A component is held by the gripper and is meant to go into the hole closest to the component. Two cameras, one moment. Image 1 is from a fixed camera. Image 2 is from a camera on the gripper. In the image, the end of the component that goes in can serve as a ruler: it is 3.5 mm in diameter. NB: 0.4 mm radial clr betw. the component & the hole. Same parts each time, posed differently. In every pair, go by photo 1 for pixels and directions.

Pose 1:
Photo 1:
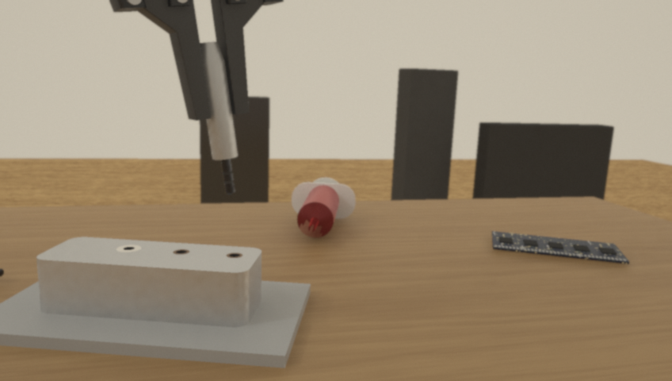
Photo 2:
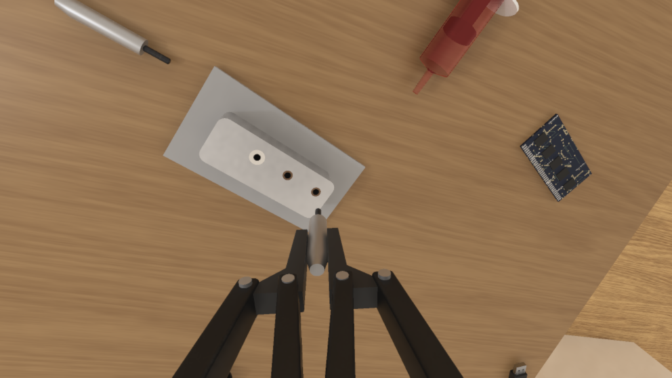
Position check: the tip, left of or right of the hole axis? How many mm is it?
1.5 mm left
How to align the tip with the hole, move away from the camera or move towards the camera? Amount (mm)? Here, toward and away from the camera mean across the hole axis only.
1.3 mm away
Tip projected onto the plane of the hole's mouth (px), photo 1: (230, 256)
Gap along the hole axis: 24.9 mm

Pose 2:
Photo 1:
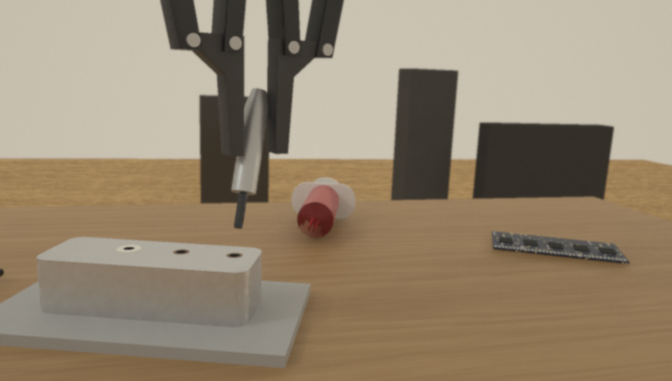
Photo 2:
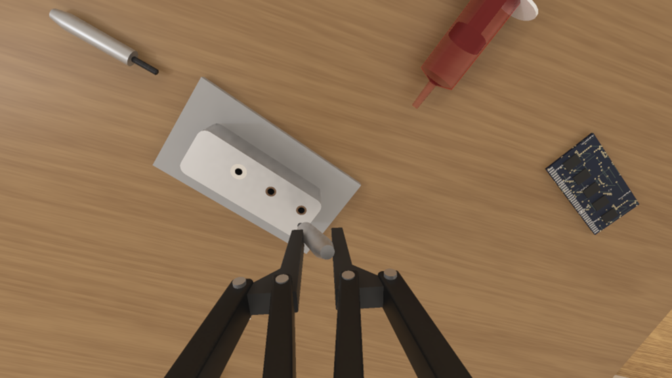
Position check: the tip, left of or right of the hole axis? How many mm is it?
1.3 mm right
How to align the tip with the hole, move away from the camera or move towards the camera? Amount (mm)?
3.6 mm away
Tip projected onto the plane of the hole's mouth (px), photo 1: (237, 258)
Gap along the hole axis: 11.8 mm
